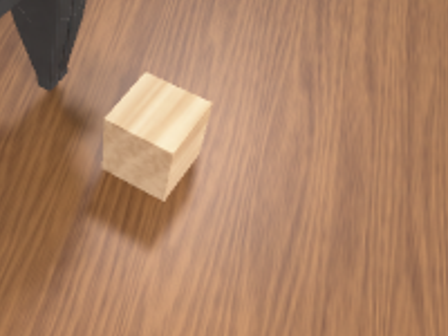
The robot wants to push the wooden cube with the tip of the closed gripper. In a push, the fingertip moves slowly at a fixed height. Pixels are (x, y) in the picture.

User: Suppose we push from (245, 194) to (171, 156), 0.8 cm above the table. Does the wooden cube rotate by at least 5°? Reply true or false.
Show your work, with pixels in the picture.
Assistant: In the picture, it goes mostly left.
The center of mass is at (154, 137). Projected to the push's height, it's at (153, 148).
The push's line passes through the center of mass.
Pushing left, through the center of mass, slides it with almost no turn.
Answer: false
